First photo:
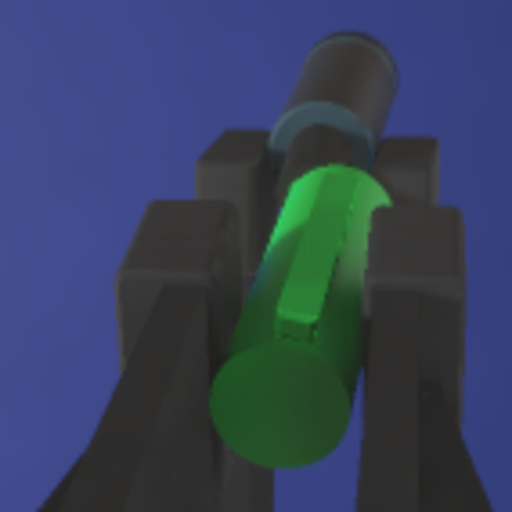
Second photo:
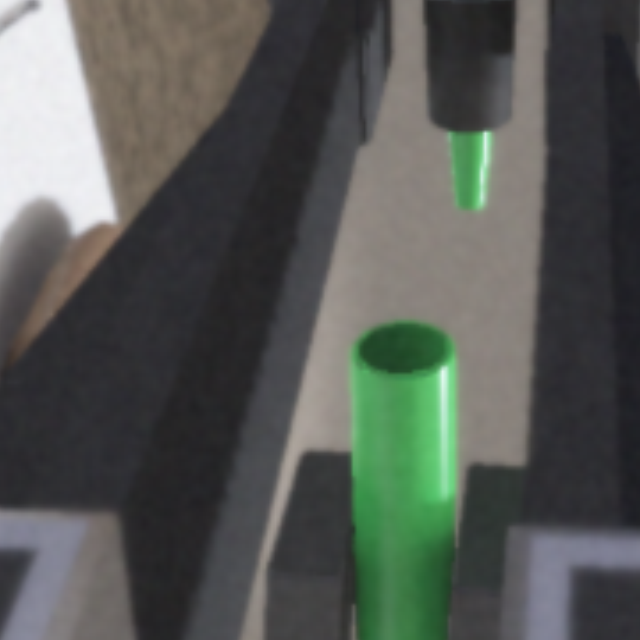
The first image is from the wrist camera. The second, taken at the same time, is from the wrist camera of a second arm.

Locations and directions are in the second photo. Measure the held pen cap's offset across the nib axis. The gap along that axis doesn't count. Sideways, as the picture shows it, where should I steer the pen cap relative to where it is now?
Further right
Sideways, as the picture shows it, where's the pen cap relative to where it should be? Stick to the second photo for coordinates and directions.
Too far left
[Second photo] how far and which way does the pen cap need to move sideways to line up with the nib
7.0 mm right
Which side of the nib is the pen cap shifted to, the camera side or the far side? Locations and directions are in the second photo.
The far side, 11.9 mm.
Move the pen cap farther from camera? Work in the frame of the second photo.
No
